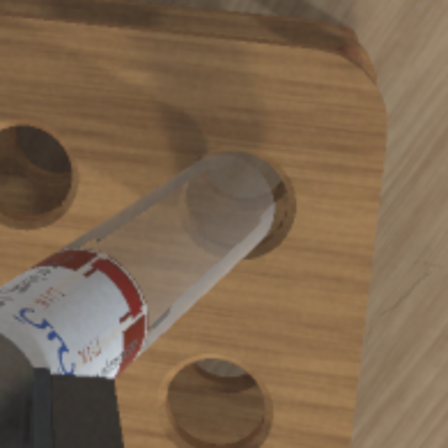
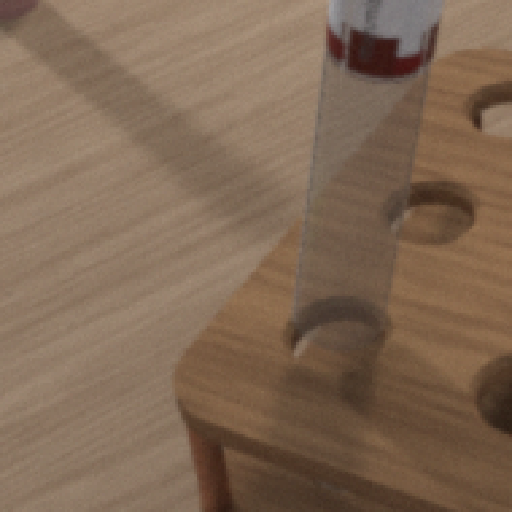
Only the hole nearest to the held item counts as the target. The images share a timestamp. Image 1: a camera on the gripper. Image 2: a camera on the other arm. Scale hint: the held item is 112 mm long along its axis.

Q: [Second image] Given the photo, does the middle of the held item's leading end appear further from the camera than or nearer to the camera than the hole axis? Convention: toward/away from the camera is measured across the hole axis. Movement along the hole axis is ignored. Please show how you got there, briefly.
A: The second image: leading end at (338, 319), hole at (337, 333)
The first image: leading end at (226, 202), hole at (235, 203)
Let g be the gap along the axis, d the offset away from the second image's camera, and s the offset to the right in the second image
s ≈ 0.3 mm
In the second image it looks 2.2 mm out along the axis: 0.73 g + 0.68 d = 2.2
In the first image it looks -1.3 mm across the axis (right is positive): 0.63 d - 0.78 s = -1.3
Solving: g = 4.6 mm, d = -1.7 mm
Final answer: nearer
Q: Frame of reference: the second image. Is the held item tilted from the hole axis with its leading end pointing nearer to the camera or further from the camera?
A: further
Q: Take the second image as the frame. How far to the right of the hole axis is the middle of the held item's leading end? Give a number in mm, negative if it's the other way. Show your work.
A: Leading end at (338, 319), hole at (337, 333)
Gap along the axis ≈ 4.7 mm
Pushed straight in, it lands at (340, 340)
Its miss has a component of 2.2 px to the right
Scale that way ≈ 6.36 px/mm
Offset = 2.2 / 6.36 = 0.3 mm
Final answer: +0.3
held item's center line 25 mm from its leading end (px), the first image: (172, 244)
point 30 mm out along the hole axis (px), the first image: (224, 264)
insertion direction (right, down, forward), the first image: [0.23, -0.13, 0.96]
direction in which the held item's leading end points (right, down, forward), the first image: [0.44, -0.09, 0.89]
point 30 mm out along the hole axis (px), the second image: (318, 185)
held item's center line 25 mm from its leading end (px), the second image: (355, 207)
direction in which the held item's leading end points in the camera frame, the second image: [-0.12, 0.73, 0.68]
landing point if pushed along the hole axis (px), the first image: (228, 194)
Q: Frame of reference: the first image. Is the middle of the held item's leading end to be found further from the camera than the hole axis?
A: no
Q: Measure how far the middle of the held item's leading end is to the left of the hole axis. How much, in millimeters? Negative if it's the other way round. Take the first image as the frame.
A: +1.3
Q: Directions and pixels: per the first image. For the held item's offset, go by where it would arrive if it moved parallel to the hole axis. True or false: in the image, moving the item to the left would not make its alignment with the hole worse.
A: False
